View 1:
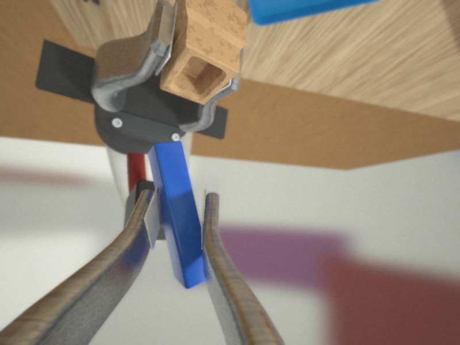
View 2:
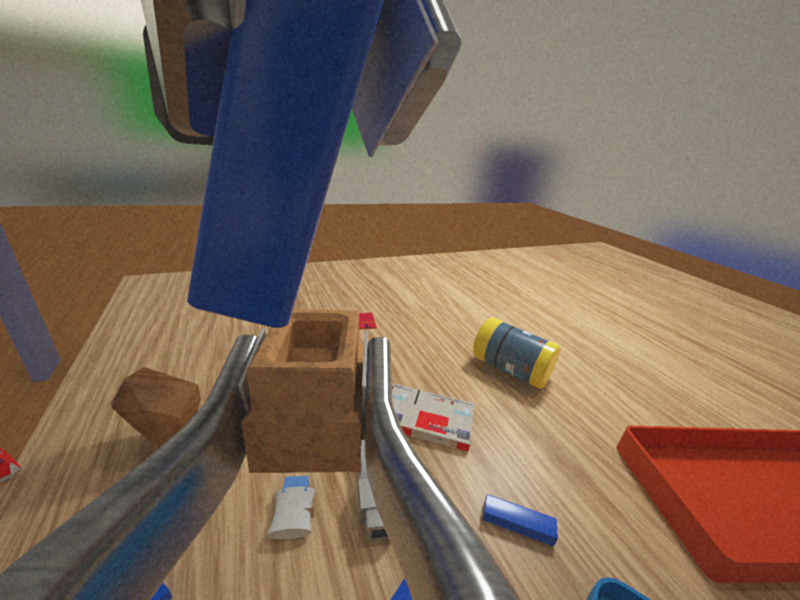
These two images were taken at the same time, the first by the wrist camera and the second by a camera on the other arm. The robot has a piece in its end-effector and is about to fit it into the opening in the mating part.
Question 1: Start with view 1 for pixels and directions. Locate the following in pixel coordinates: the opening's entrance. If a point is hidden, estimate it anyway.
(196,81)
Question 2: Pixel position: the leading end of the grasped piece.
(163,147)
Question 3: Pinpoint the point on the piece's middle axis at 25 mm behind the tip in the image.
(177,210)
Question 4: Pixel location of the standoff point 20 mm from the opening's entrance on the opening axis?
(192,137)
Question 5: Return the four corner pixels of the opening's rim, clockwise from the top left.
(192,58), (224,74), (200,98), (171,88)
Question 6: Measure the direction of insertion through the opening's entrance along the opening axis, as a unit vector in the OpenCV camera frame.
[0.02, -0.98, 0.22]
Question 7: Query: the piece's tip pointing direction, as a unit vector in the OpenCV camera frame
[-0.23, -0.97, 0.05]
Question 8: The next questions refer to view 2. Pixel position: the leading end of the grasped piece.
(253,289)
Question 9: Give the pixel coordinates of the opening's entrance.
(311,334)
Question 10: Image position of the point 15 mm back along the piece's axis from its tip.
(283,167)
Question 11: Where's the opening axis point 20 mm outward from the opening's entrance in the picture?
(307,234)
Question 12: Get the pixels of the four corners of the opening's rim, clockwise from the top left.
(292,314), (343,315), (335,358), (272,357)
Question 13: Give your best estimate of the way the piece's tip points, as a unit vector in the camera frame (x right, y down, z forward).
[-0.36, 0.87, 0.35]
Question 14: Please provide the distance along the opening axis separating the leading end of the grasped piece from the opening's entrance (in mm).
18
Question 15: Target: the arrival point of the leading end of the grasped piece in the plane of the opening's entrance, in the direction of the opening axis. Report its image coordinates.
(267,405)
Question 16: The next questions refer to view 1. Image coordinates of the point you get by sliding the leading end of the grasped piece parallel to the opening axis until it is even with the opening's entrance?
(167,105)
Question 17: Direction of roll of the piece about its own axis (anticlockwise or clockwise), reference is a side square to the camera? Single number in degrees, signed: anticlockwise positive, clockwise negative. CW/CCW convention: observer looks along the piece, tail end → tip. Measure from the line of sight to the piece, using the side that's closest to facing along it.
-15.5
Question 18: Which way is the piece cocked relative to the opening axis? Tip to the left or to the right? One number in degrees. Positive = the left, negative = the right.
16.9
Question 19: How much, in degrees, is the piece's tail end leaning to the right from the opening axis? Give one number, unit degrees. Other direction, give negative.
16.9
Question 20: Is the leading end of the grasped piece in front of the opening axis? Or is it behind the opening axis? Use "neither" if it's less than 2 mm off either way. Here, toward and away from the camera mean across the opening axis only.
behind
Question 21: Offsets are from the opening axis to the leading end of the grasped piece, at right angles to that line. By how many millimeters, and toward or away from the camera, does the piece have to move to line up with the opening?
19 mm toward the camera.
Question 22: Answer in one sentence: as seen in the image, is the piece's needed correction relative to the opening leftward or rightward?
Its needed correction is rightward.
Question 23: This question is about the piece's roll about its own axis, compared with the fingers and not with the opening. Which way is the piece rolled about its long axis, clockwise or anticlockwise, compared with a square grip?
clockwise
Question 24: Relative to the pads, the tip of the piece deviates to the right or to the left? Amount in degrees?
16.1° left
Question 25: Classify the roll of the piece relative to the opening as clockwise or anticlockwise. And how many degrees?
4.7° anticlockwise
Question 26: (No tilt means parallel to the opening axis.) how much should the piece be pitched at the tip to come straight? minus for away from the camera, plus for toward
-5.3°
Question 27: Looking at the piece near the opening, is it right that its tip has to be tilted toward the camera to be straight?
No
